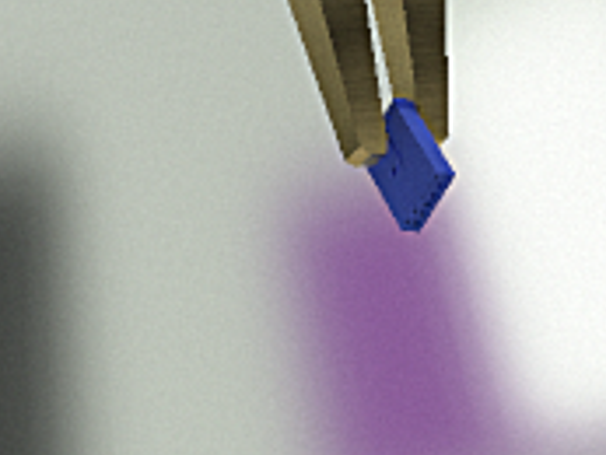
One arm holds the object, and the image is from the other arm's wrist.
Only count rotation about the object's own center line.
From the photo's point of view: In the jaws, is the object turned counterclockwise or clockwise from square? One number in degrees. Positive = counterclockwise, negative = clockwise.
-14.8
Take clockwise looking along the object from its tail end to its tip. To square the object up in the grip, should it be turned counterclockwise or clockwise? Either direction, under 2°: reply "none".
clockwise
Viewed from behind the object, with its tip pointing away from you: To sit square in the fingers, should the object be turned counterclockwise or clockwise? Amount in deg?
14.8° clockwise
